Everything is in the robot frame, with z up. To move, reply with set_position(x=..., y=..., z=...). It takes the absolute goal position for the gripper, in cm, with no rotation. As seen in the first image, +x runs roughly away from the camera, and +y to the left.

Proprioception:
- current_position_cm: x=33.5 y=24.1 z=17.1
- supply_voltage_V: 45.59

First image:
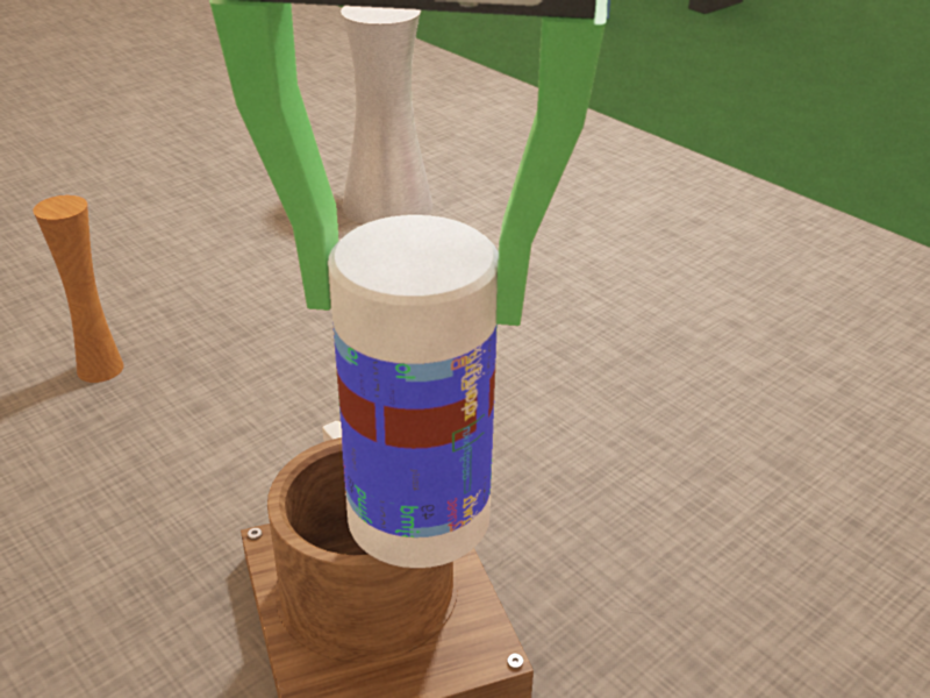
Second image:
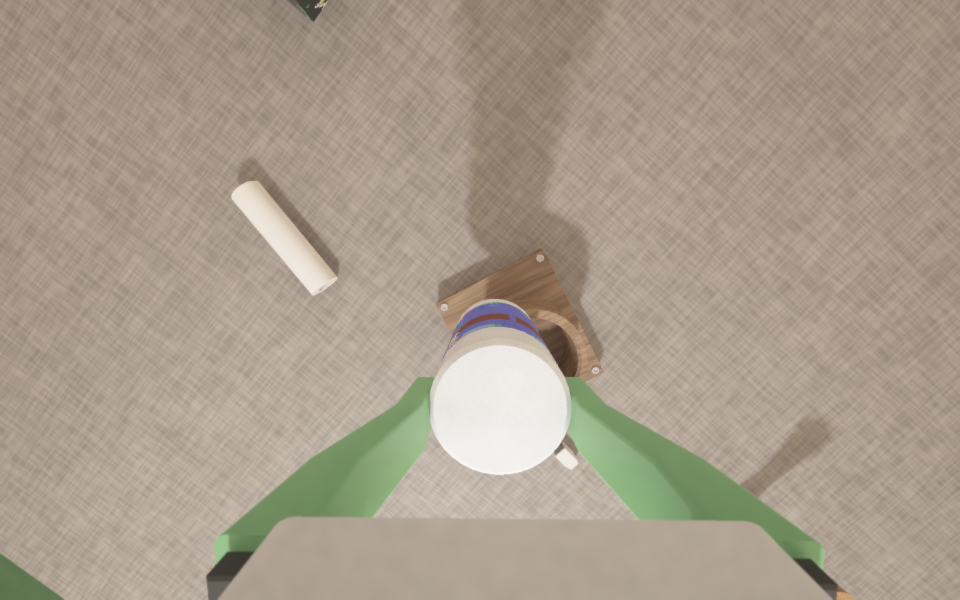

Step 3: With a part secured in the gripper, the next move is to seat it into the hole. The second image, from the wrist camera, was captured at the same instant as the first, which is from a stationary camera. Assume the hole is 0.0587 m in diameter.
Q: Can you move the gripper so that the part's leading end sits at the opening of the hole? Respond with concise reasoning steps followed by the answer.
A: Now at x=33.5 y=24.1 z=17.1
Move by x=2.2 y=2.3 z=-0.9
x: 33.5 + 2.2 = 35.7
y: 24.1 + 2.3 = 26.4
z: 17.1 - 0.9 = 16.2
So: set_position(x=35.7, y=26.4, z=16.2)
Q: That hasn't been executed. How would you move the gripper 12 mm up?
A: set_position(x=33.5, y=24.1, z=18.3)
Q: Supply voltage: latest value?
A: 45.59 V
